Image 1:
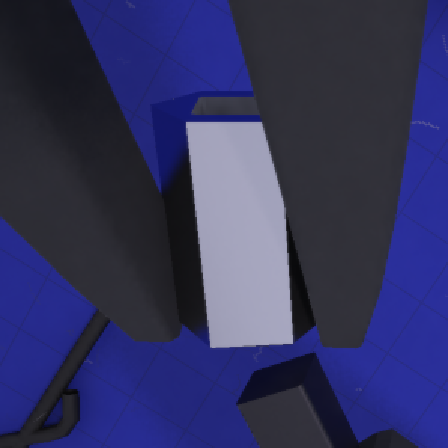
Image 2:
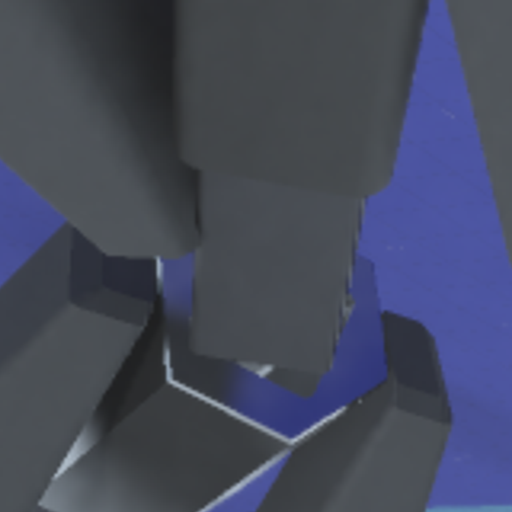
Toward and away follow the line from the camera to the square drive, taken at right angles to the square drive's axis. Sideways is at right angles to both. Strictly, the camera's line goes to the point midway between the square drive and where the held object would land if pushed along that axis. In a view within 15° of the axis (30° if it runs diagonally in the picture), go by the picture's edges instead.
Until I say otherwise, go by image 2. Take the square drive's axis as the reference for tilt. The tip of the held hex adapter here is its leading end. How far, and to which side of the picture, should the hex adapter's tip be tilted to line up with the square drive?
21° to the left

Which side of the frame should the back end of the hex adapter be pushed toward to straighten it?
Right

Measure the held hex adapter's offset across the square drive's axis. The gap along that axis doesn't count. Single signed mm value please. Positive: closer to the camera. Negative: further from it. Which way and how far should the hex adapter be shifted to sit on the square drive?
4

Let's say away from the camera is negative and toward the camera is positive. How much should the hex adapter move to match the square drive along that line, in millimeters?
+4 mm

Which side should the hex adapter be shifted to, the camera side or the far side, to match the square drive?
The camera side, 4 mm.
